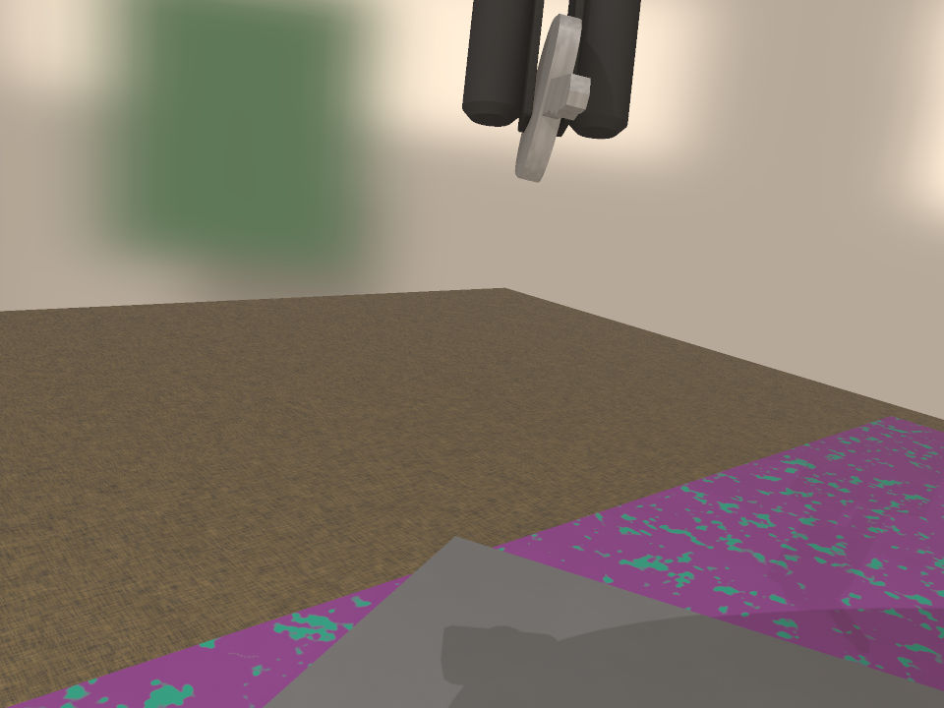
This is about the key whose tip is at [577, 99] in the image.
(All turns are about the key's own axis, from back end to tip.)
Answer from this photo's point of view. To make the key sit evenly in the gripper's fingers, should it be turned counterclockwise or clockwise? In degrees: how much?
counterclockwise, 7 degrees
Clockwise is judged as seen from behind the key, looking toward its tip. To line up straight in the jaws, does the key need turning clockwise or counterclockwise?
clockwise
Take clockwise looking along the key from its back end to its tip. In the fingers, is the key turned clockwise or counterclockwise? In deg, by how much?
counterclockwise, 7 degrees
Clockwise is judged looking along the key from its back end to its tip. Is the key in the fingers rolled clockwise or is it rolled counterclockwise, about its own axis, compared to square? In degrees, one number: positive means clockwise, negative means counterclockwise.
-7
